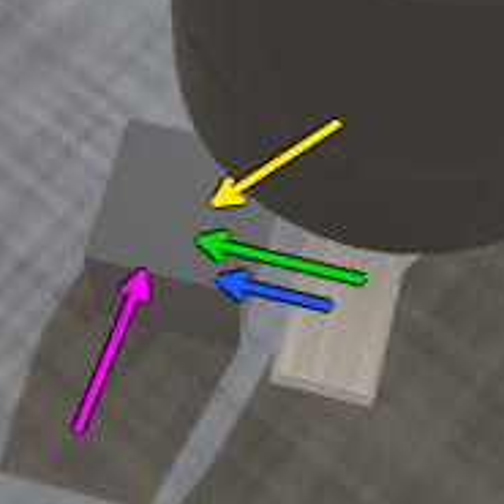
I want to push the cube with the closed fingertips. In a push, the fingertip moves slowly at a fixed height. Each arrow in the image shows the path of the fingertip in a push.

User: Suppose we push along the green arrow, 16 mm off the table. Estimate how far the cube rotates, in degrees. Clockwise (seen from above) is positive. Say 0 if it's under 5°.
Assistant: 0
